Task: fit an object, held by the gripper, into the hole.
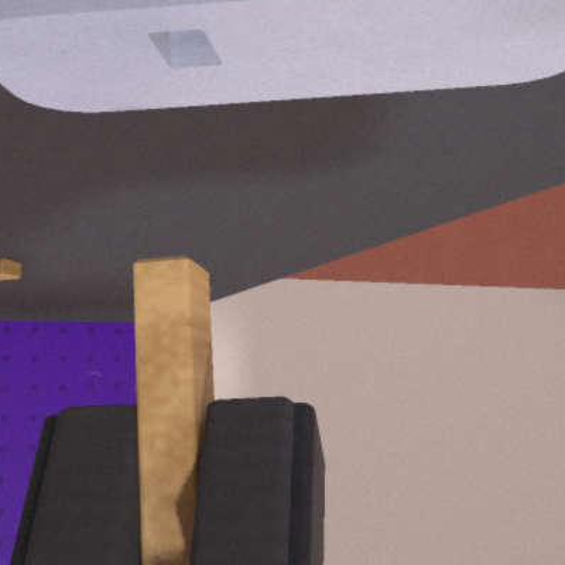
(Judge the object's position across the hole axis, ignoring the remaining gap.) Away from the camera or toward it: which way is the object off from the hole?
toward
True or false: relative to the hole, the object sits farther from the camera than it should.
False
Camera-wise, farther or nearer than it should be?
Nearer
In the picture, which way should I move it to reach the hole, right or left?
right
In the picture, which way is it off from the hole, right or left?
left
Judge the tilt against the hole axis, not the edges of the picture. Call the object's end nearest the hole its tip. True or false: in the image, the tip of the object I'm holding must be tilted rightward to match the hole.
True
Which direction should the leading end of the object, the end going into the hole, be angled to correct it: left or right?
right
